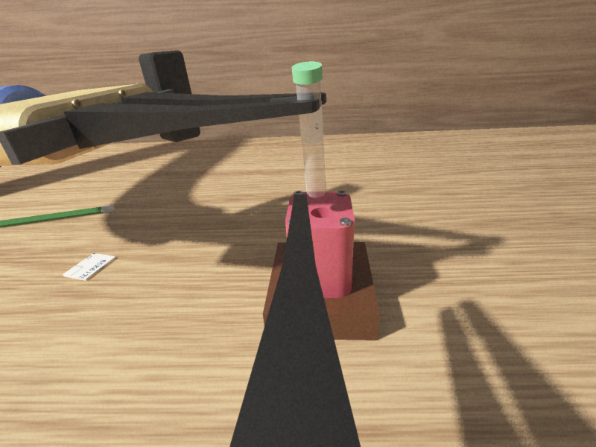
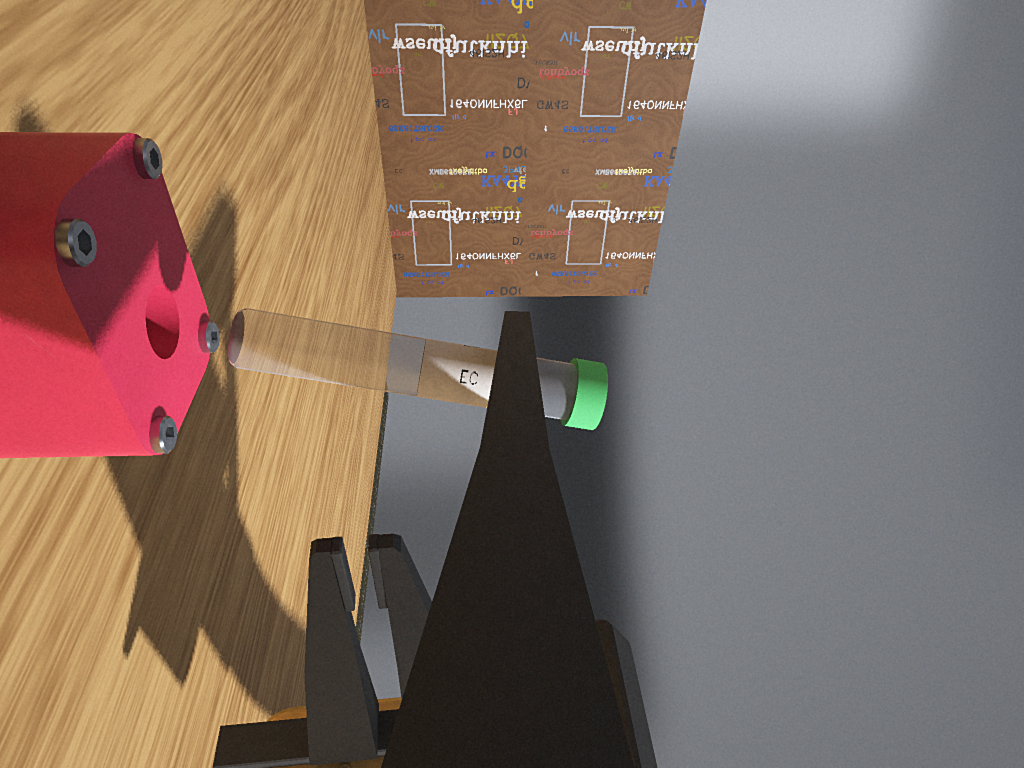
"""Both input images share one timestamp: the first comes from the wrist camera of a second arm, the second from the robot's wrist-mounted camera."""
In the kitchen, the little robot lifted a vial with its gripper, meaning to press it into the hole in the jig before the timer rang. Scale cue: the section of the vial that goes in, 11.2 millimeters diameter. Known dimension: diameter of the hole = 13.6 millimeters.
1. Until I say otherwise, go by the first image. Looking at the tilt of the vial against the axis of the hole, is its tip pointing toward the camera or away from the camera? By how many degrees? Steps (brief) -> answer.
If it were straight, the vial would be seen about 66° from end-on
It's seen about 55° from end-on
Its tail end leans 66 - 55 = 11° toward the camera, so its tip points away from the camera
Answer: 11 deg away
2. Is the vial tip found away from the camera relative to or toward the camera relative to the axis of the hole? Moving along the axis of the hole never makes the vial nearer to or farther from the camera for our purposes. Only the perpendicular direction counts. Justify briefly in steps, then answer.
The first image: tip at [316, 192], hole at [321, 212]
The second image: tip at [236, 337], hole at [163, 322]
Let g be the gap along the axis, d the offset away from the first image's camera, and s the offset to the right in the first image
s ≈ -3.0 mm
In the first image it looks 11.4 mm out along the axis: 0.89 g + 0.46 d = 11.4
In the second image it looks 2.8 mm across the axis (down is positive): -0.8 d - 0.6 s = 2.8
Solving: g = 13.5 mm, d = -1.2 mm
Answer: Toward
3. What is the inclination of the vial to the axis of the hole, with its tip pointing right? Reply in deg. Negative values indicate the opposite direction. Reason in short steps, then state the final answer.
Tip at [316, 192]
50 mm back along its center line: [309, 107]
If it were straight, that would be at [314, 101]
The difference has a component of 4.7 px left
At about 2.04 px/mm, that's 4.7 / 2.04 = 2.3 mm
Its tail end leans asin(2.3 / 50) = 3° that way, so its tip points right
Answer: 3
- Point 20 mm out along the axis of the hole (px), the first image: [321, 181]
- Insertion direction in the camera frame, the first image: [0.04, 0.87, 0.49]
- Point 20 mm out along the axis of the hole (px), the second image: [274, 321]
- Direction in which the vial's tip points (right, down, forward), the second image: [-0.98, -0.16, -0.15]
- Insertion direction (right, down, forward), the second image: [-1.00, 0.02, -0.05]
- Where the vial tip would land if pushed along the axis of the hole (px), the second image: [160, 338]
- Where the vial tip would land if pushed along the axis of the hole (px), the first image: [316, 213]
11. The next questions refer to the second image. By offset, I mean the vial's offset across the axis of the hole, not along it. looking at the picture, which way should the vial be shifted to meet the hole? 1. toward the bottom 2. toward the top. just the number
2
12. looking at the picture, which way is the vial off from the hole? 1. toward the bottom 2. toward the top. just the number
1
